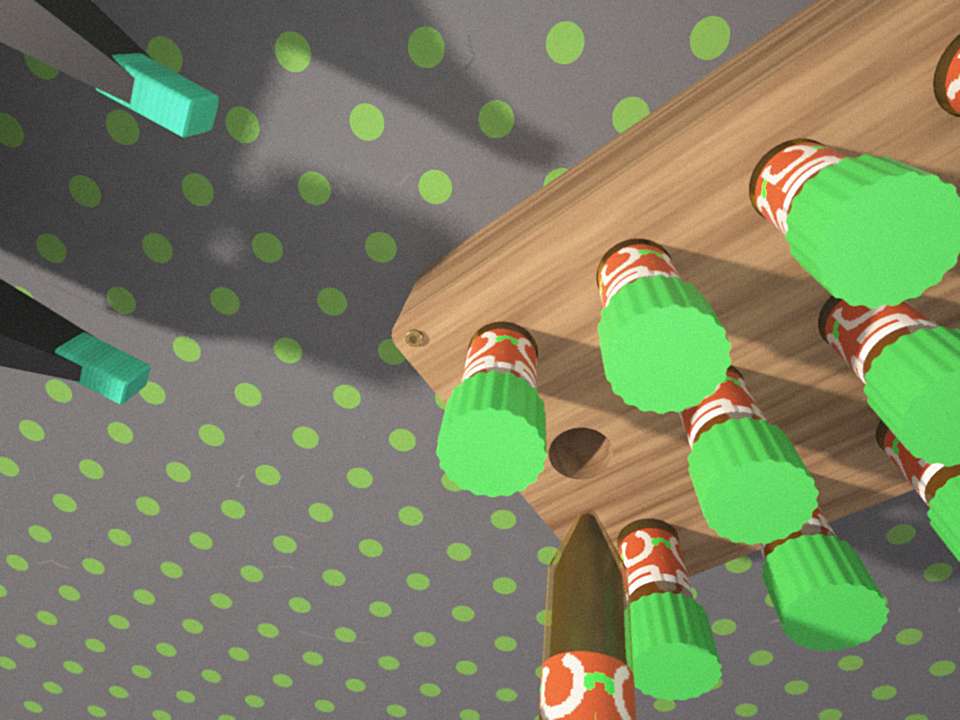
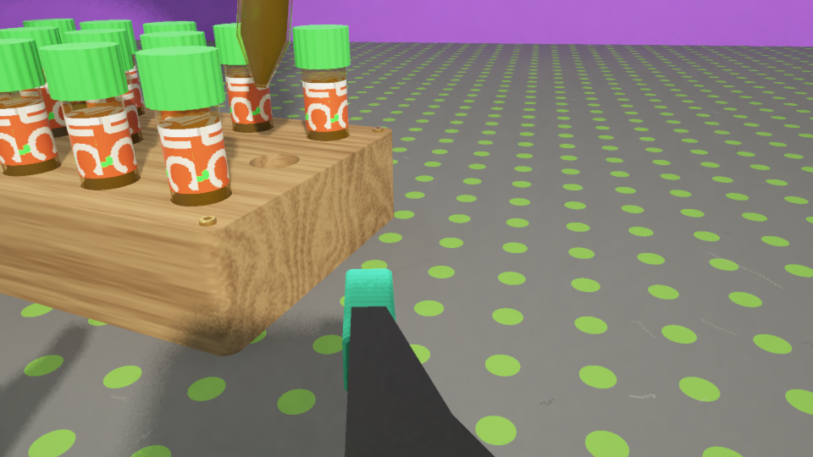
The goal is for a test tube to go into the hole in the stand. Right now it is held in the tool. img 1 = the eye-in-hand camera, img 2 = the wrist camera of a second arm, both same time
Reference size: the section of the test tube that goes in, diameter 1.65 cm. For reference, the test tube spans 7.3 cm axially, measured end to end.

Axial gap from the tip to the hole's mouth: 25 mm
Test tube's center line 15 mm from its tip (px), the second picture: [263, 38]
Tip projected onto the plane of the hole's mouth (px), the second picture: [269, 161]
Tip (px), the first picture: [587, 515]

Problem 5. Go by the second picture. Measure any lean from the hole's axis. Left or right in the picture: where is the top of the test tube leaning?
Right

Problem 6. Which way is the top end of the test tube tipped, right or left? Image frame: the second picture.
It's tipped right.
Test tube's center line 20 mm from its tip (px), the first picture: [587, 595]
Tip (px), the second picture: [260, 86]
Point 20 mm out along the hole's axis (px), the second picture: [268, 102]
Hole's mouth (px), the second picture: [274, 160]
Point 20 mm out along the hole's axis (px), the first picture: [585, 505]
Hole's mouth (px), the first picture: [580, 454]
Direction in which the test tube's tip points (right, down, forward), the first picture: [0.14, -0.60, 0.78]

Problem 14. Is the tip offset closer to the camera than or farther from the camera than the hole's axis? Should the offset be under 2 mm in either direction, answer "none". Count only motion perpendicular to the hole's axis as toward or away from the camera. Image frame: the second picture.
none

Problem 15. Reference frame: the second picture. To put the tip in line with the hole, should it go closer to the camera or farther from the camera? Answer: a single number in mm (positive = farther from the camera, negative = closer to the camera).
0

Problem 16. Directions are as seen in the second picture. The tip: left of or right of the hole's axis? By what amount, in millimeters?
2 mm left

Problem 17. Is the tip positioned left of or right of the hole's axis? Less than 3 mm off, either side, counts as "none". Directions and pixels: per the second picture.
none
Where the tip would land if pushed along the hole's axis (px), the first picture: [581, 448]

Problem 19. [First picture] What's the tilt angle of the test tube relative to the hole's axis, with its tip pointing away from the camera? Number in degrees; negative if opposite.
-8
